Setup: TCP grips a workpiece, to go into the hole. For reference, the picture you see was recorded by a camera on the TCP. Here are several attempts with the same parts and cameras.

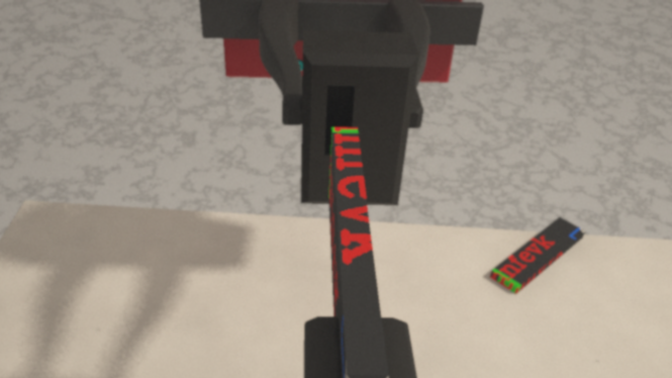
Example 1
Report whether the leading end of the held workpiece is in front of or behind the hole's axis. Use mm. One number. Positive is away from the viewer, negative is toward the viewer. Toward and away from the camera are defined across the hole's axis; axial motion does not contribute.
0.0

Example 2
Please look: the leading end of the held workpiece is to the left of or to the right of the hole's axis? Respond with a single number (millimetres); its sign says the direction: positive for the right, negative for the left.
0.0

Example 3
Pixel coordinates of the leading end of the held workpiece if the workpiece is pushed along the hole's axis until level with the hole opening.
[339, 122]

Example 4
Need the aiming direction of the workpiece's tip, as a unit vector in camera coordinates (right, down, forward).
[-0.01, -0.66, 0.75]

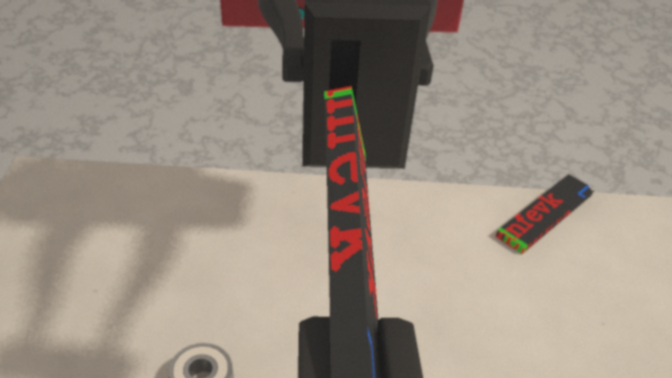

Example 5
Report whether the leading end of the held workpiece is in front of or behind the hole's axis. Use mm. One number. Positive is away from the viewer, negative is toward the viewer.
0.5

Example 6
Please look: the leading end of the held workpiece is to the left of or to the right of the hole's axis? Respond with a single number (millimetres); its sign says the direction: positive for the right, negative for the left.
-0.3

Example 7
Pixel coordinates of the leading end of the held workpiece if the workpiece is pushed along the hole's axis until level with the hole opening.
[342, 82]

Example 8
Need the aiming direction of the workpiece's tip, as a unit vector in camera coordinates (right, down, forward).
[-0.01, -0.79, 0.61]

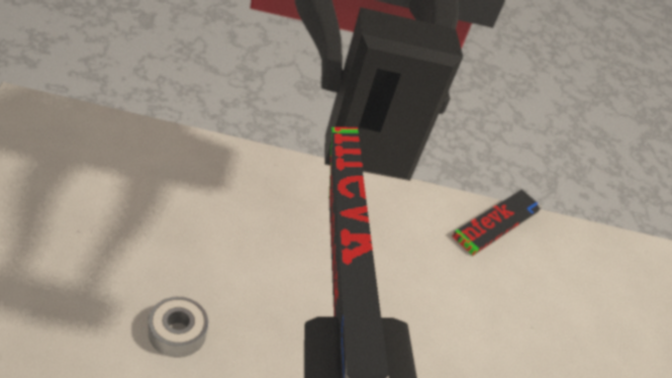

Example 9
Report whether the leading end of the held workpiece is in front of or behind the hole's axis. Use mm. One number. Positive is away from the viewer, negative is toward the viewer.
-8.9

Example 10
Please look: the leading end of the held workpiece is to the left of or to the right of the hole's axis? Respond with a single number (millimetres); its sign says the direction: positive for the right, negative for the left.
-10.5

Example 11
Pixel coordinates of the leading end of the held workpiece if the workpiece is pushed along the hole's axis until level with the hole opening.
[340, 77]

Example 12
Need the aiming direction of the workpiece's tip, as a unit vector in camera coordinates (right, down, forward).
[-0.01, -0.66, 0.75]

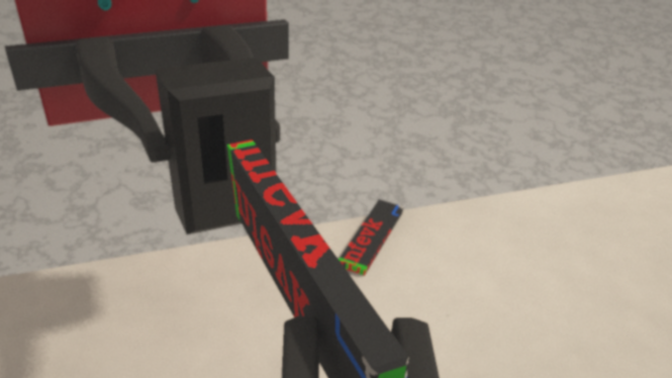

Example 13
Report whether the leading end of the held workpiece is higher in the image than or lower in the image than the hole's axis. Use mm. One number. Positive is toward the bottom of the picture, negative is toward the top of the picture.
-6.5

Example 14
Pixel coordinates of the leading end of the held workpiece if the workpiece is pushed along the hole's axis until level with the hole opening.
[210, 128]

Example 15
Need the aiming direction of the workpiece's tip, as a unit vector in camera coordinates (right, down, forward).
[-0.37, -0.58, 0.72]
